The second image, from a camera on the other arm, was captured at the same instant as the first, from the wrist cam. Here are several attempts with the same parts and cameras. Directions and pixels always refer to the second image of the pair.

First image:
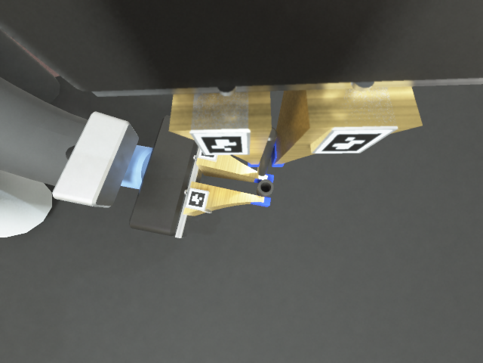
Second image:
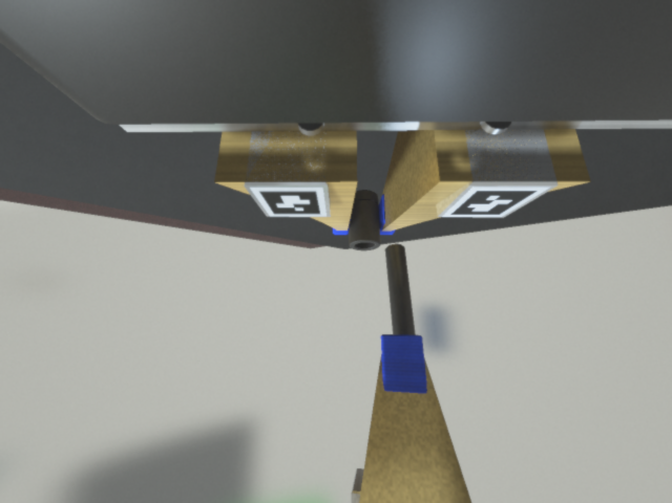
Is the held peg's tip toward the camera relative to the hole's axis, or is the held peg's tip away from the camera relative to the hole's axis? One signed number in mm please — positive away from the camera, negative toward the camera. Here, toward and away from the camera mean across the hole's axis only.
-3.3
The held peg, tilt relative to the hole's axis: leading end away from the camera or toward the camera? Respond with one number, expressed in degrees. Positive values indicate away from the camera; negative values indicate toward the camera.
0
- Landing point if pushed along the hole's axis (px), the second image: (394, 242)
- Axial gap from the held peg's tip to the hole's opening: 2.0 mm

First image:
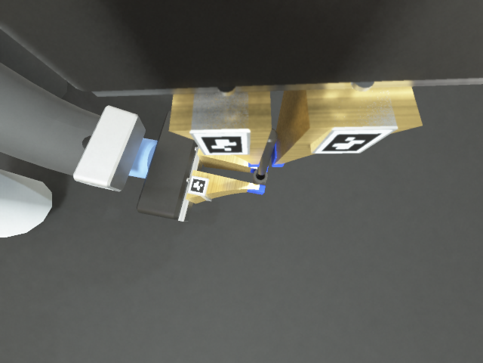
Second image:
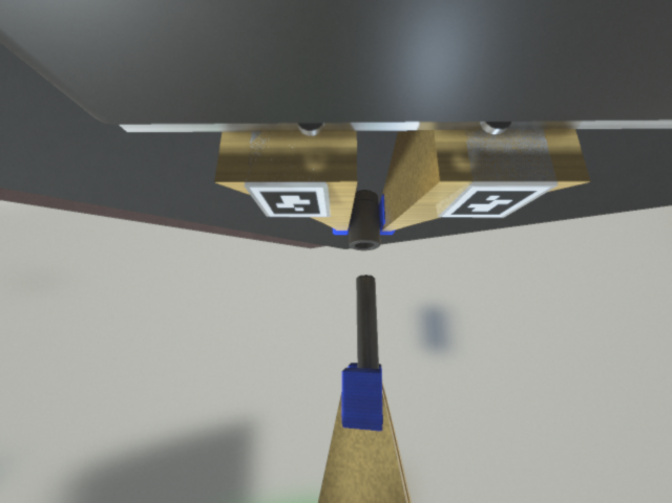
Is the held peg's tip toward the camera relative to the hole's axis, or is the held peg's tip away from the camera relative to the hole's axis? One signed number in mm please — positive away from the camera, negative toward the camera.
0.0
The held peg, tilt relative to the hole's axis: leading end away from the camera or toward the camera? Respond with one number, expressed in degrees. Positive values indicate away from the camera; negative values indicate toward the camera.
0
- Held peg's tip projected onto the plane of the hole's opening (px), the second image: (364, 246)
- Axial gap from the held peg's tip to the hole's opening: 14.3 mm

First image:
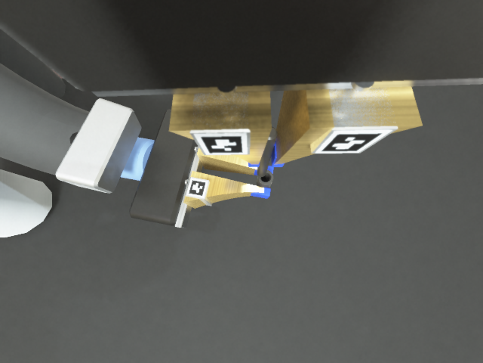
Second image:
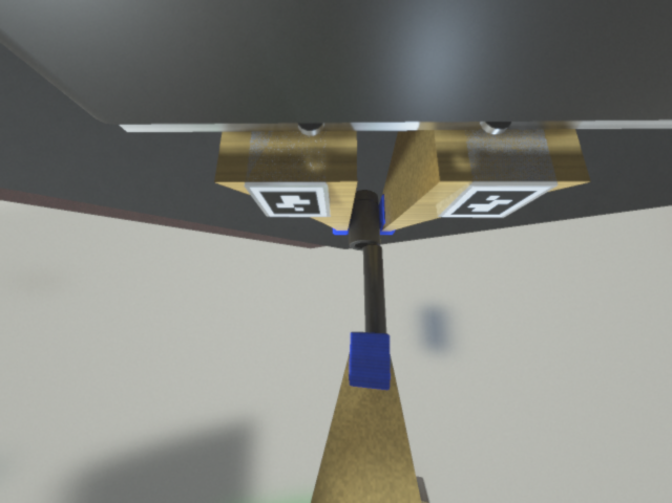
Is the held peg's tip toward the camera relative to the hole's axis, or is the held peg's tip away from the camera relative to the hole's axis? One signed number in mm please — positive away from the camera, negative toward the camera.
-3.8
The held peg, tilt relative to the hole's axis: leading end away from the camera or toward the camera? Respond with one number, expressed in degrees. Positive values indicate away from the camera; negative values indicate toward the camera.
0
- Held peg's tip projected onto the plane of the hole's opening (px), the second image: (372, 243)
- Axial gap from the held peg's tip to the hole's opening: 1.5 mm
